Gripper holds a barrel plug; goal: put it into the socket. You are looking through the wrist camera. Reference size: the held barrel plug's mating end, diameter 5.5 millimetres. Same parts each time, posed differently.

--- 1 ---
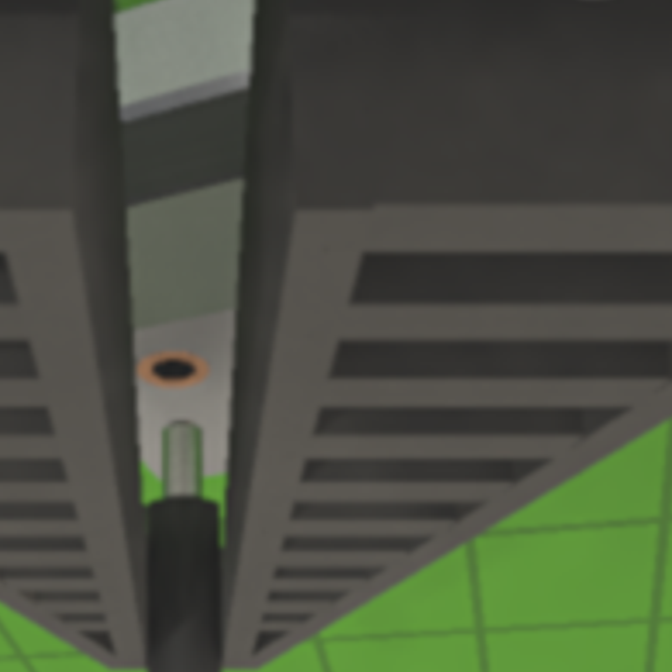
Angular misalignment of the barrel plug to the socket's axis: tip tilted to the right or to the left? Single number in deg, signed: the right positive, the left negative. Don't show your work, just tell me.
-1

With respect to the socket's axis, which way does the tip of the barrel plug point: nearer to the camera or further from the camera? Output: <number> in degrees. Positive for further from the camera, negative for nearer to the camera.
-8

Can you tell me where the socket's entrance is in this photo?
(173, 369)

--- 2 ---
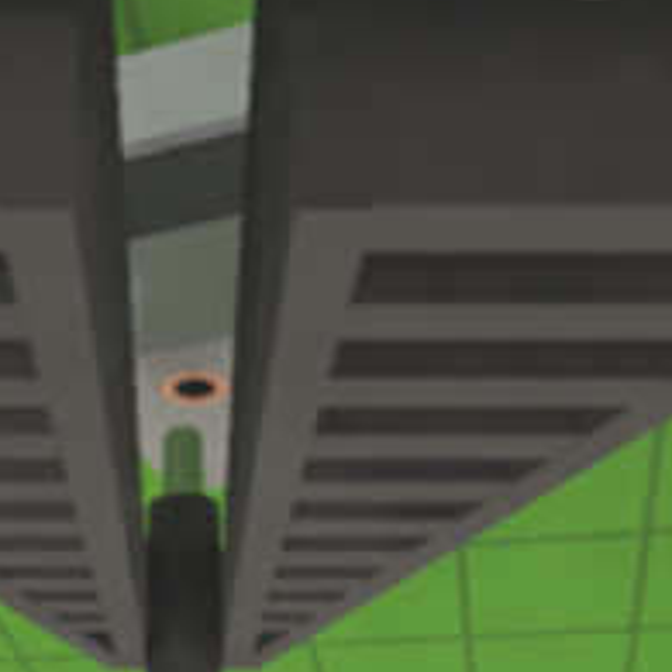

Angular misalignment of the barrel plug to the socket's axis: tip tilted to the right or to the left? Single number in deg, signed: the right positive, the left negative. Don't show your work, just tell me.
0

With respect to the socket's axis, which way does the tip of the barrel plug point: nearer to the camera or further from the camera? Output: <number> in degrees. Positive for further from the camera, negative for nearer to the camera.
0

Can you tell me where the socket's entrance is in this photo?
(194, 388)

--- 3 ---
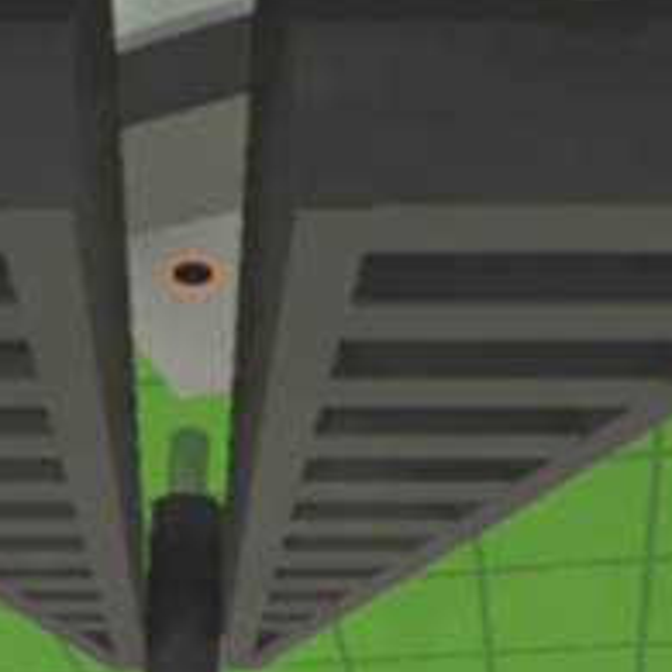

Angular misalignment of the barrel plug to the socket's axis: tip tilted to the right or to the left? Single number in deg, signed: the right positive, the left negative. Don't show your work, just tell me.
2

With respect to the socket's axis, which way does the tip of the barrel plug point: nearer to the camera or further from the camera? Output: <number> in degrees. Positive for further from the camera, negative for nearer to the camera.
-1

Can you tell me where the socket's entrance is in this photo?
(192, 273)

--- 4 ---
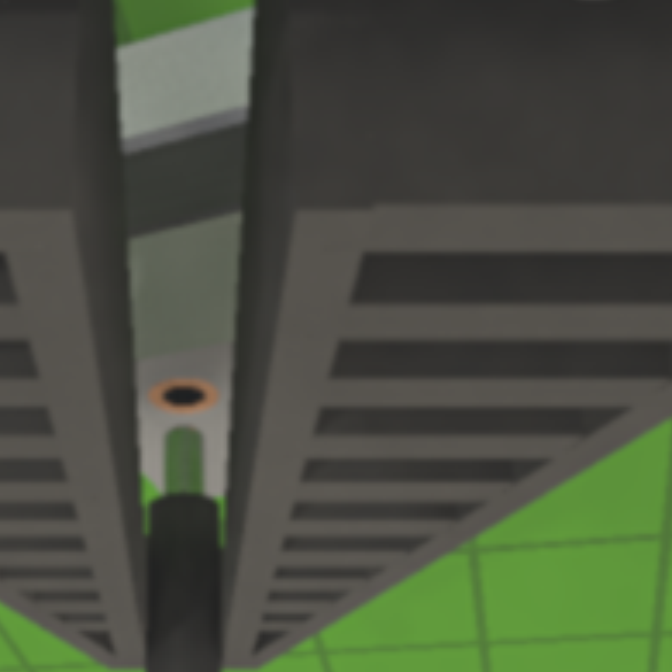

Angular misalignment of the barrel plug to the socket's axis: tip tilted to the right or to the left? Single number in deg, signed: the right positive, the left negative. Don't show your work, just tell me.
0

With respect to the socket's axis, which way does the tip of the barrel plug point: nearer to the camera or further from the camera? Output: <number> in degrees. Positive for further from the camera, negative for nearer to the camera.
0

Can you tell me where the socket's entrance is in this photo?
(183, 396)

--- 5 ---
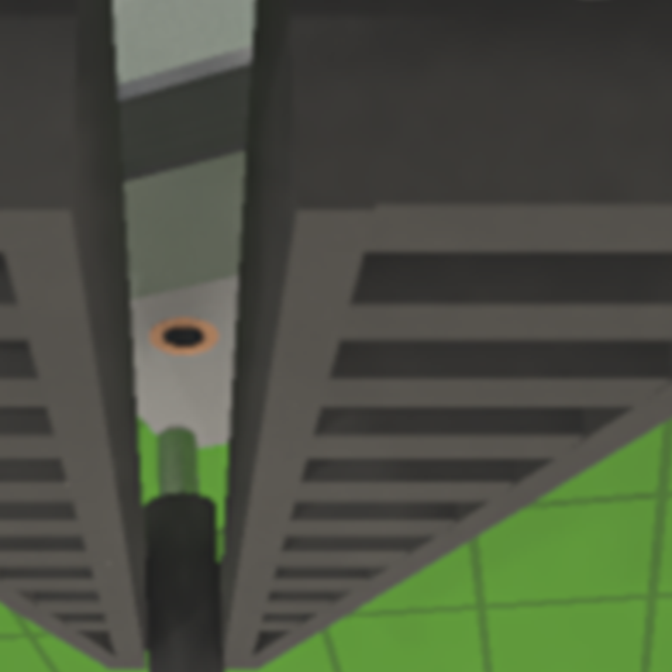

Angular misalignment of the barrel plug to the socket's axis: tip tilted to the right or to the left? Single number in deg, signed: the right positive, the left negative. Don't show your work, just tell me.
-2

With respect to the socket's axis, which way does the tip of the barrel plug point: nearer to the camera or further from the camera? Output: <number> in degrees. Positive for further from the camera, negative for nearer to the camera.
0

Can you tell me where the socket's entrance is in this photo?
(183, 336)

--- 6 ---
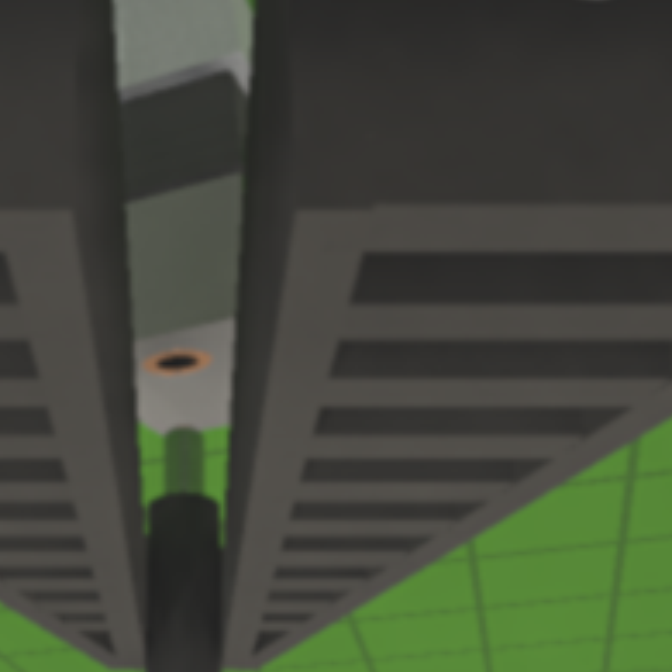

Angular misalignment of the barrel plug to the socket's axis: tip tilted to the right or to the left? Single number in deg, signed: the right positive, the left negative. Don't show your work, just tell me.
5

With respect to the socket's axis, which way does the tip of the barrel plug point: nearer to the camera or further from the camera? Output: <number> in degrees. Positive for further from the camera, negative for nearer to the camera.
11

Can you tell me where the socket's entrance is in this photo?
(177, 362)

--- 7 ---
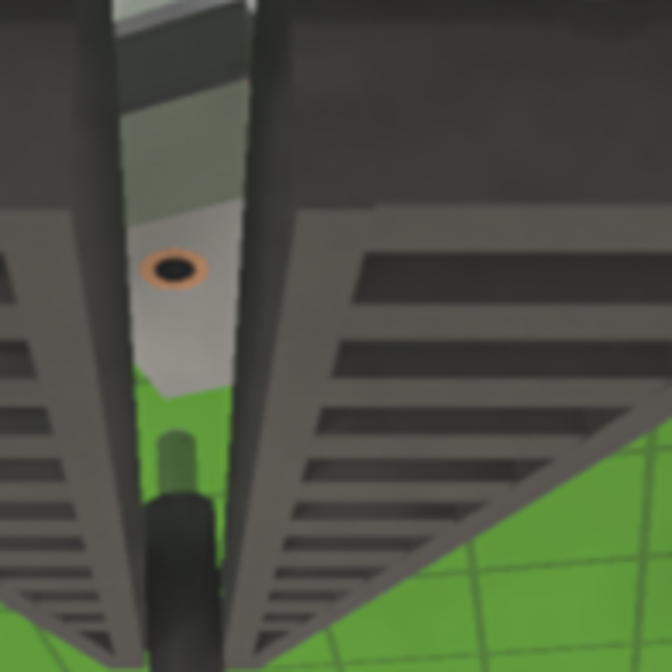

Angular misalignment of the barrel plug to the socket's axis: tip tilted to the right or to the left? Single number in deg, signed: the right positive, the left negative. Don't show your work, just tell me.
-2

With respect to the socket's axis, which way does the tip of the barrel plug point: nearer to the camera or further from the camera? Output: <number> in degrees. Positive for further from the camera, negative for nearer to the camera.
3

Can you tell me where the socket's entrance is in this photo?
(174, 269)

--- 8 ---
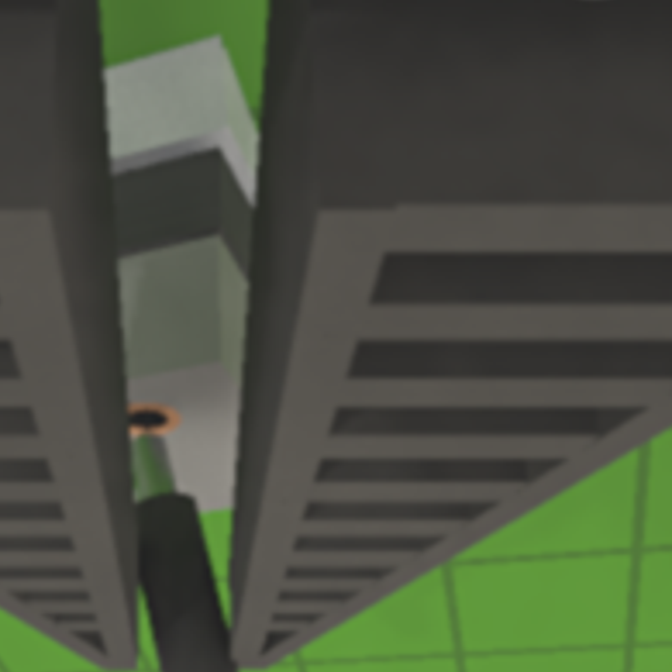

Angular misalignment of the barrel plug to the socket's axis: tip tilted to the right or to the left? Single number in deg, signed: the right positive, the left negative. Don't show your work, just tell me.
-12

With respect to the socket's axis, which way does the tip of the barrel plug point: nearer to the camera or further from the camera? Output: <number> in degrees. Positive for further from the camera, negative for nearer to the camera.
5

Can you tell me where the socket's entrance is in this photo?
(146, 419)
